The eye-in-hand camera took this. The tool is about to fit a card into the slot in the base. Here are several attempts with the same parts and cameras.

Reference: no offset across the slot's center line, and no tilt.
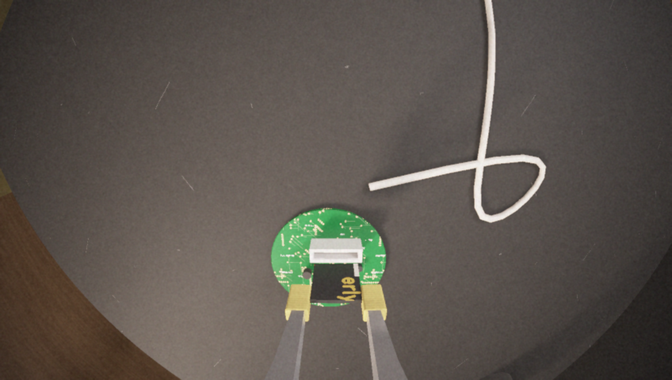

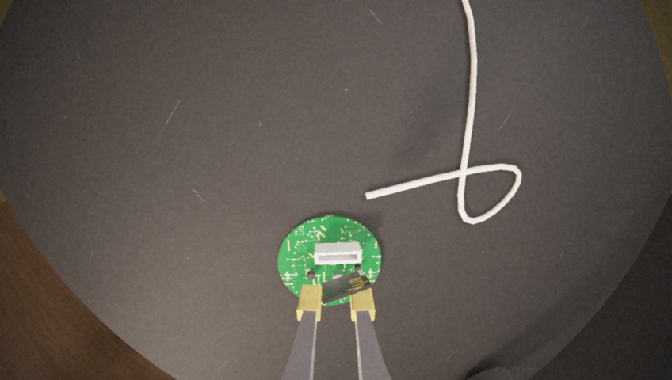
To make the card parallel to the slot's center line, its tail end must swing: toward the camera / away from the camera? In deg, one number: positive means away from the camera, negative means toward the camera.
20

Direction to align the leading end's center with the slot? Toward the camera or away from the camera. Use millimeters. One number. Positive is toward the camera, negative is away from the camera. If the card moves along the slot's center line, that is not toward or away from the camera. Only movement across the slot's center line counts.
-3
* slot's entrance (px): [338, 258]

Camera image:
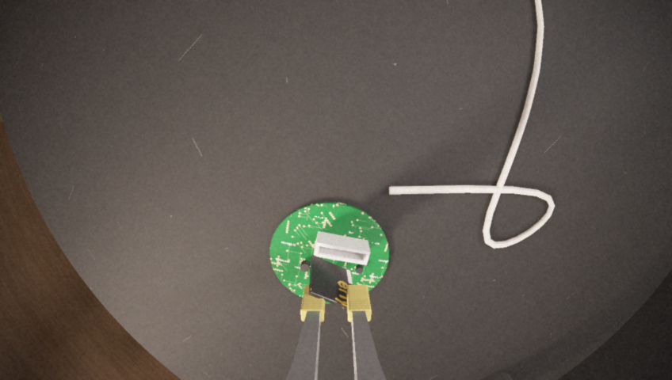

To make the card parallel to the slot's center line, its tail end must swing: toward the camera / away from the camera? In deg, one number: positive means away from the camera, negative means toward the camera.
-1

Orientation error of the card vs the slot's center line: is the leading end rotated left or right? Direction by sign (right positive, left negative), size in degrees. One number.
-3

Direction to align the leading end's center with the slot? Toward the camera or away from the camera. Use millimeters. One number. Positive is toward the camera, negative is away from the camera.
3
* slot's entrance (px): [342, 254]

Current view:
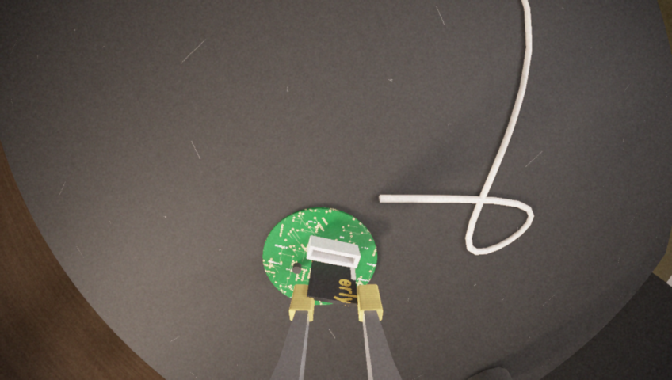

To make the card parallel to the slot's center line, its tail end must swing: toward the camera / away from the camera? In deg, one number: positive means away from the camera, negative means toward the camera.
1

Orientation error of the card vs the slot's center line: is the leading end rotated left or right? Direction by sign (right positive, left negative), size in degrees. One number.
3

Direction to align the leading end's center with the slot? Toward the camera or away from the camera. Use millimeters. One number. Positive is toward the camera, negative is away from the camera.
-2
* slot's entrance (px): [333, 257]

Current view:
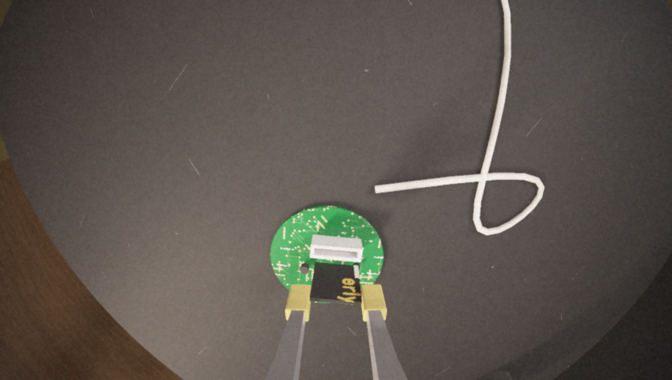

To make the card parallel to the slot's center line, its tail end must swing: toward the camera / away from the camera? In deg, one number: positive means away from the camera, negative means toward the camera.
0

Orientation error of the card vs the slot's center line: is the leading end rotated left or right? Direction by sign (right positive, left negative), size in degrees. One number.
0

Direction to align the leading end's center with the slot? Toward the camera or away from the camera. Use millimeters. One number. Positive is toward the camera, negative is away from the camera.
0
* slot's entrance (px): [336, 253]

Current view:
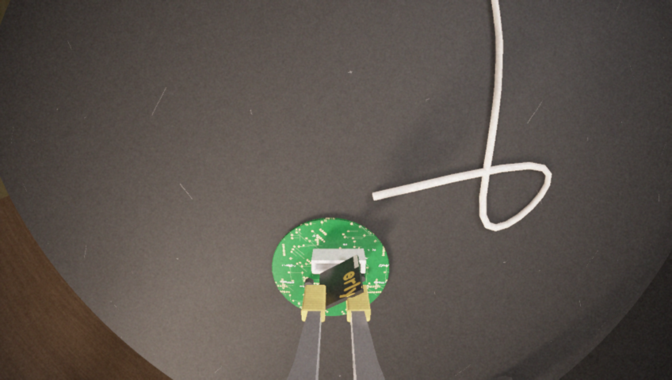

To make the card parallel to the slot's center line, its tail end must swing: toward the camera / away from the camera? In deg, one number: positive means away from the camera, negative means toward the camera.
0

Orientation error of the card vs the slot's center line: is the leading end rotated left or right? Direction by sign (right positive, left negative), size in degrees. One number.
0

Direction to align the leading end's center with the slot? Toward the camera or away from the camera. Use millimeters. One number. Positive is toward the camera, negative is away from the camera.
-4
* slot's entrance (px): [338, 267]

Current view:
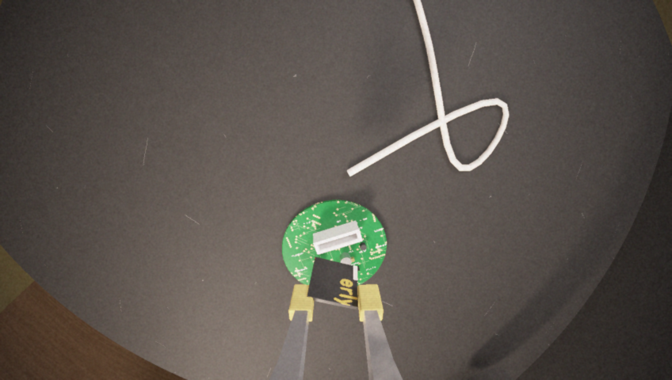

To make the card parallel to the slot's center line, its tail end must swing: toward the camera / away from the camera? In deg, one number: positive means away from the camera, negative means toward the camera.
-2

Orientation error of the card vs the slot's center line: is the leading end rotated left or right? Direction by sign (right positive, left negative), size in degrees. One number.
8

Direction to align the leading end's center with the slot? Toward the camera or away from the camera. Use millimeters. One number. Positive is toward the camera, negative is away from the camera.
-3
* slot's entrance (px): [338, 242]

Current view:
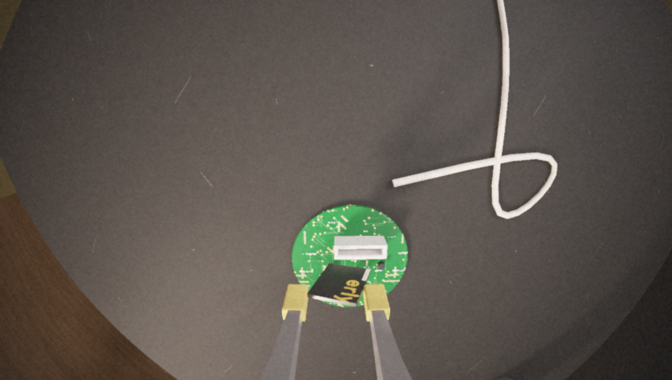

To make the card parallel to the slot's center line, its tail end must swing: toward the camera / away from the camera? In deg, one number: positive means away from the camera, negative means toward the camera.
3

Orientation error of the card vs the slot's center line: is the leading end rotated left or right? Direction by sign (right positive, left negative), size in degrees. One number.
17

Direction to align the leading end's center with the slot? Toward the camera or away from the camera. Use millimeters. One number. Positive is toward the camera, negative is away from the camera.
3
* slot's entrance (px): [360, 252]
